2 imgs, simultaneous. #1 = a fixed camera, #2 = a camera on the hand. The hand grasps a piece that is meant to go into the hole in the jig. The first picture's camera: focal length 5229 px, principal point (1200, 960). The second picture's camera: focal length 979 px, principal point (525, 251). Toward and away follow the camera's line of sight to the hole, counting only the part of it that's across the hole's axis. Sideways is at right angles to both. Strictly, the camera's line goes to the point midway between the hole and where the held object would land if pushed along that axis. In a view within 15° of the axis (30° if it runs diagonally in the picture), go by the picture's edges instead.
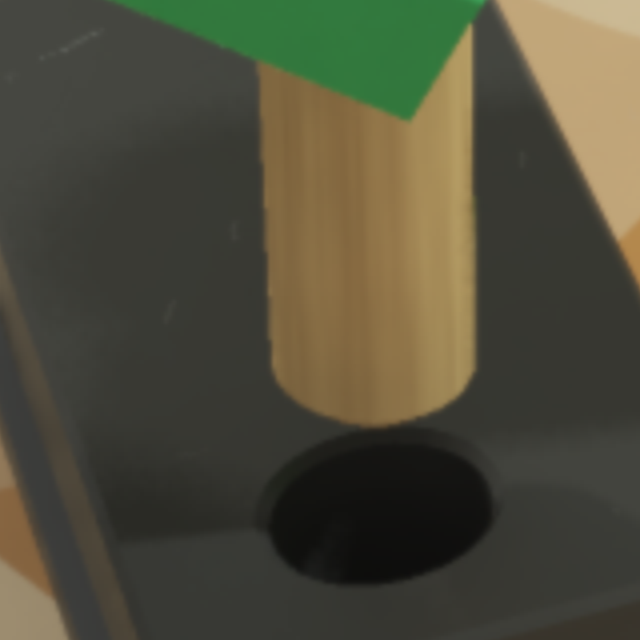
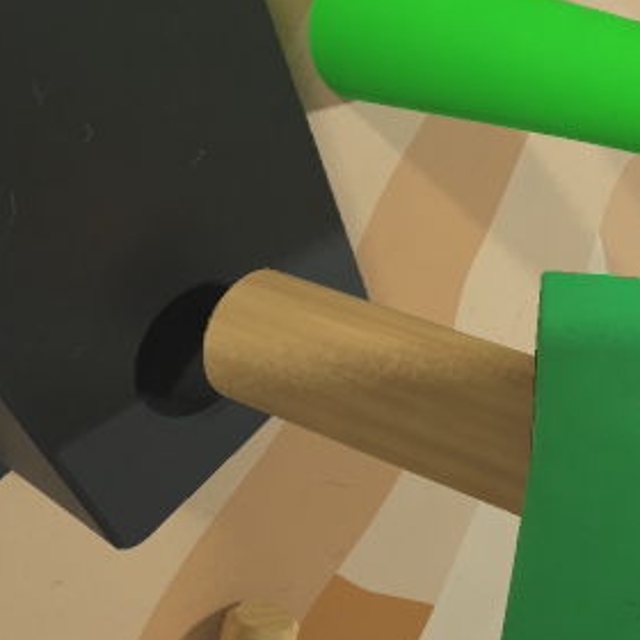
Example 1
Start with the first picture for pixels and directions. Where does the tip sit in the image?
(374, 374)
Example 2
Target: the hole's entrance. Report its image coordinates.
(379, 504)
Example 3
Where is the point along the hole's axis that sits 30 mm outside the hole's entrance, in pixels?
(291, 73)
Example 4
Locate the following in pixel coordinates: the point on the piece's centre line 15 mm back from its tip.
(368, 162)
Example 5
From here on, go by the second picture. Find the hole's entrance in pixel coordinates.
(203, 354)
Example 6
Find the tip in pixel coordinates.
(242, 329)
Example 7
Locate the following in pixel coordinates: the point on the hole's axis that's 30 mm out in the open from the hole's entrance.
(456, 491)
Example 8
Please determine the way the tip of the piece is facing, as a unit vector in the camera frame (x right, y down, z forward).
[-0.88, -0.25, 0.40]
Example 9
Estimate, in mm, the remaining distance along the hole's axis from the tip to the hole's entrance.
5.8 mm
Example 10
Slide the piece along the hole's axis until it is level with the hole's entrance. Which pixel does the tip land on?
(200, 308)
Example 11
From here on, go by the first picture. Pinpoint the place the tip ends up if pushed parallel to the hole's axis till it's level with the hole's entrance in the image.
(389, 452)
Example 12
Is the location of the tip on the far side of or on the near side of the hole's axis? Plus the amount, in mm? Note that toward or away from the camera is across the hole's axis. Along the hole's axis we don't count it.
Far side, 4.6 mm
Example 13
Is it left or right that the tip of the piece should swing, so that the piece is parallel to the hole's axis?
Right
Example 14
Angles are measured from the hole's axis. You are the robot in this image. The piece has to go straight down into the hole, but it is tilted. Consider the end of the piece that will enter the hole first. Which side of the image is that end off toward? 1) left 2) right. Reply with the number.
1
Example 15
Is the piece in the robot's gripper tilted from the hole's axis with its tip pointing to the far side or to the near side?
Far side
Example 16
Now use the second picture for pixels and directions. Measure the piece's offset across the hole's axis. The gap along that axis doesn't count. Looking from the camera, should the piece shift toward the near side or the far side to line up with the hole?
Far side
